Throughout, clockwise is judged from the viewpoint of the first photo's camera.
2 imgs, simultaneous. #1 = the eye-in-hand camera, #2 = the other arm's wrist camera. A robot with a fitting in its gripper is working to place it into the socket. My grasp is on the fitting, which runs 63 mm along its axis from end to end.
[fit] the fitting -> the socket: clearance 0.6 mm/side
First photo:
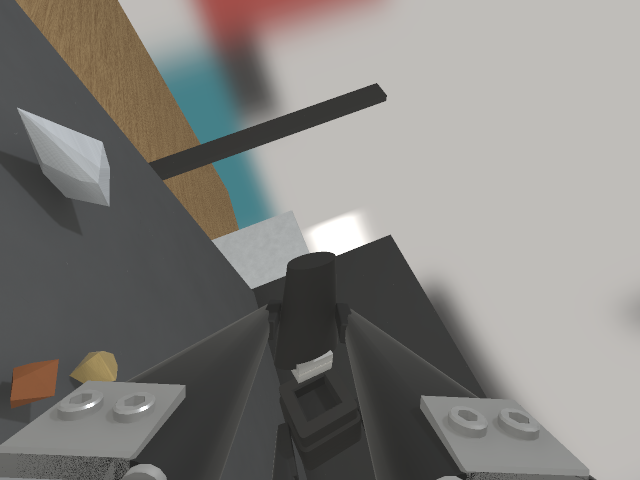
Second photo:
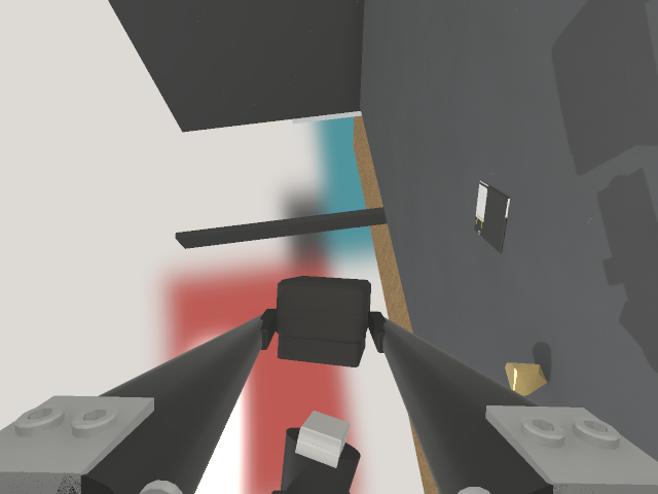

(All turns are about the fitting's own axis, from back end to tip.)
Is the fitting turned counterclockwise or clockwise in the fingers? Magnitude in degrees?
31 deg counterclockwise
